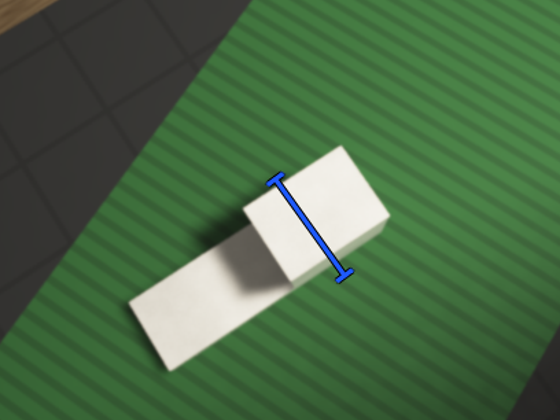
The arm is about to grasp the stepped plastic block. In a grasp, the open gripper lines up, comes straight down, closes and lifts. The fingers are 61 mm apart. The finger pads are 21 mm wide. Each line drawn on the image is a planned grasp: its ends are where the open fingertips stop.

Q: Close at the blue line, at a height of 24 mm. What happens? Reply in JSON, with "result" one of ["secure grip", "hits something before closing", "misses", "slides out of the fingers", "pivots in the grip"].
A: {"result": "secure grip"}
